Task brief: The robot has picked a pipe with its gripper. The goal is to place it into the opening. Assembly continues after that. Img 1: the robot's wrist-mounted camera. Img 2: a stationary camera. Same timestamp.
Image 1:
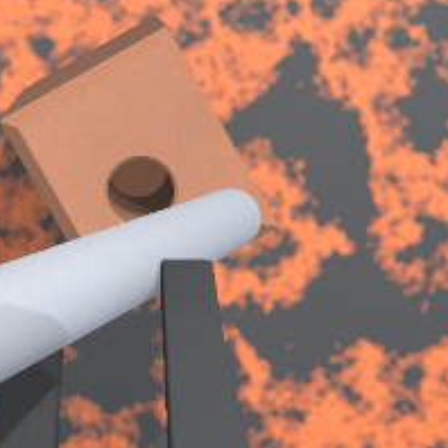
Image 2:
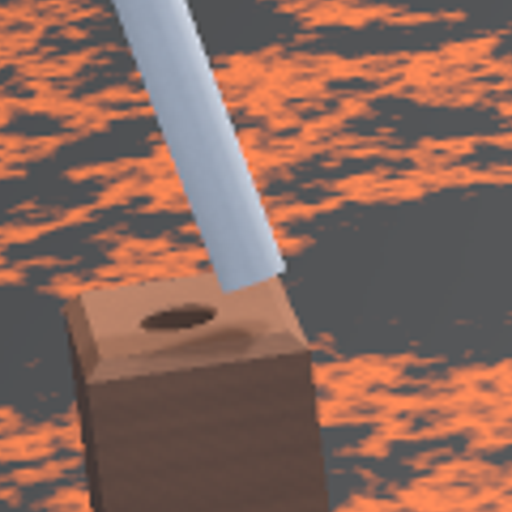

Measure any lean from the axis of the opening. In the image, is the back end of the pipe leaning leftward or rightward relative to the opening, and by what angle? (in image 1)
Leftward, 17.0°
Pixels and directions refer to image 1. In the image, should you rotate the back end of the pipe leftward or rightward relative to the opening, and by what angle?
Rightward, 17.0°
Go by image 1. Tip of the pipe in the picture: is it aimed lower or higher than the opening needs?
lower
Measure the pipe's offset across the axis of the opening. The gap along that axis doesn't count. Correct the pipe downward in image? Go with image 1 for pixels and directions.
No
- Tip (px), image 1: (231, 218)
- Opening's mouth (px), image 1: (140, 192)
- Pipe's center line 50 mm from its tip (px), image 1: (101, 275)
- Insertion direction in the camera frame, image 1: [0.00, -0.08, 1.00]
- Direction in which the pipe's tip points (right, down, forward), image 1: [0.29, 0.00, 0.96]
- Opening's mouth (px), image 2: (176, 317)
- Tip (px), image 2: (254, 280)
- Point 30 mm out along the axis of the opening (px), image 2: (141, 42)
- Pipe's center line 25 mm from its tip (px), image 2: (169, 54)
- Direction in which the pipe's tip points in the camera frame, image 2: [0.34, 0.93, 0.11]
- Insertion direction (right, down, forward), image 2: [0.10, 0.95, 0.30]
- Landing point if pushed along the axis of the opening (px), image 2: (259, 325)
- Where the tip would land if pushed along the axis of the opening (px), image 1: (227, 210)
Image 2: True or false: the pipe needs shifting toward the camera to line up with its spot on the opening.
False
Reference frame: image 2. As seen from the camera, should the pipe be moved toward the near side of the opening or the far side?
far
